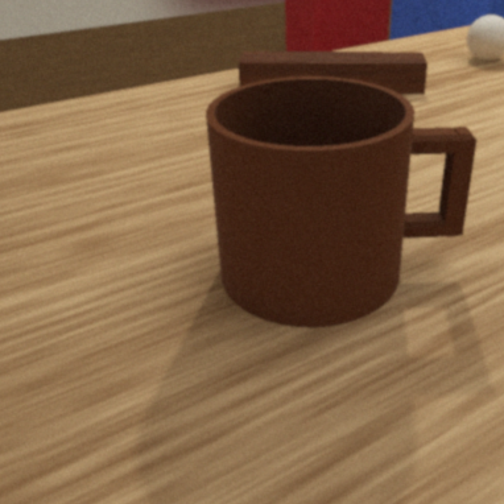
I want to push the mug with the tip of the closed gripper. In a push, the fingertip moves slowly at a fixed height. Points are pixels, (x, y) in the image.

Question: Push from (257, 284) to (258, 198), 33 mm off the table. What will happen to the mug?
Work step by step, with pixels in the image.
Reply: In the image, it goes mostly up.
The center of mass is at (322, 207).
The push's line passes left of the center of mass.
Pushing up, left of the center of mass, turns it clockwise.
Answer: It slides, and turns clockwise by about 45° (seen from above).
